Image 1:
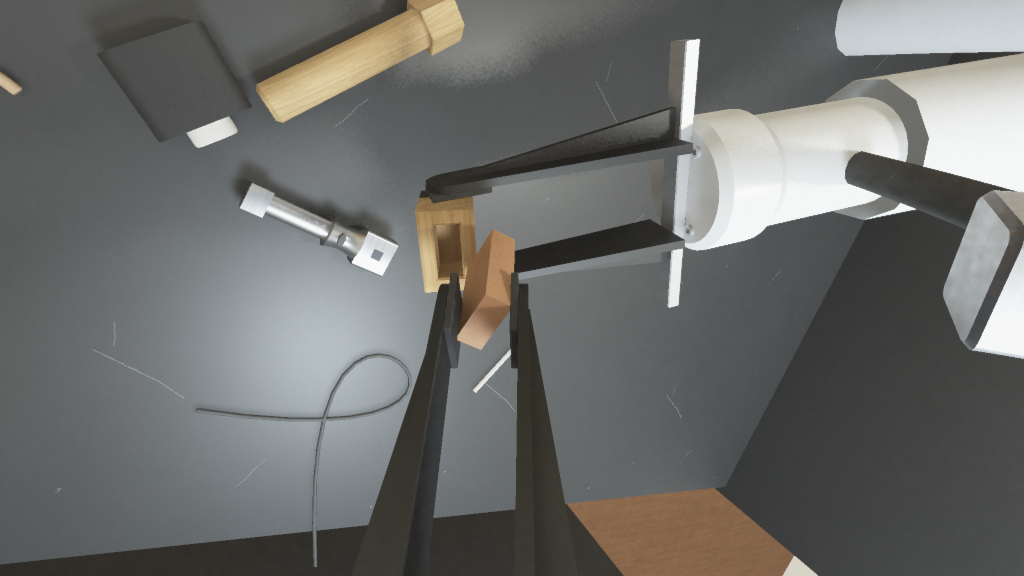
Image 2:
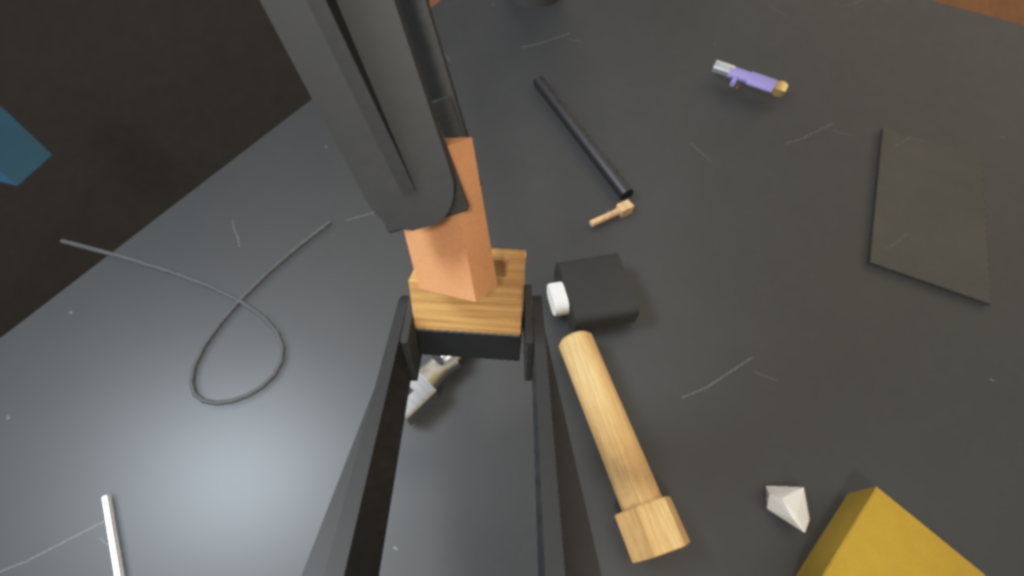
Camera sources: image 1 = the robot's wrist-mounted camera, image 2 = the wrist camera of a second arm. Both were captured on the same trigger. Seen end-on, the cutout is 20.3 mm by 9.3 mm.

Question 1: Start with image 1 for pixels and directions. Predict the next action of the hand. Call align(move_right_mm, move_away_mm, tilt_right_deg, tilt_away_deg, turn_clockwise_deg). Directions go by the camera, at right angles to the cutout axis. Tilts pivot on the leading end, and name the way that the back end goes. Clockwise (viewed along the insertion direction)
align(-14.9, -0.6, 7, -10, -31)
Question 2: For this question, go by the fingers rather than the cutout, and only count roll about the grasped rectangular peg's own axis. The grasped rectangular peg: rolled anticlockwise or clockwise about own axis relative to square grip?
clockwise
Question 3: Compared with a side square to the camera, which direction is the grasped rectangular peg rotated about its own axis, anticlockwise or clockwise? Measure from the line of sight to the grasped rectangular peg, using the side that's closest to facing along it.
clockwise
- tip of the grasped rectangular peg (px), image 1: (490, 255)
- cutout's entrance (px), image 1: (448, 252)
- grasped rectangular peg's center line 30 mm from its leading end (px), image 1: (484, 308)
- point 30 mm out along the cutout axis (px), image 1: (446, 291)
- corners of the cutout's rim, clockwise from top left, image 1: (432, 226), (459, 224), (463, 277), (438, 278)
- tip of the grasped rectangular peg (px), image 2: (457, 287)
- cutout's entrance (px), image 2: (470, 264)
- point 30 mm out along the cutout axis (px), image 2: (466, 163)
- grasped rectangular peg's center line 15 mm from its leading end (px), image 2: (445, 233)
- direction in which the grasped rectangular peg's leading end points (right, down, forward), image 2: [0.14, 0.88, 0.45]
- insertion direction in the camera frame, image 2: [-0.01, 0.82, 0.57]
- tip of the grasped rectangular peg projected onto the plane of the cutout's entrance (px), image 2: (457, 294)
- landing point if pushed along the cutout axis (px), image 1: (490, 252)
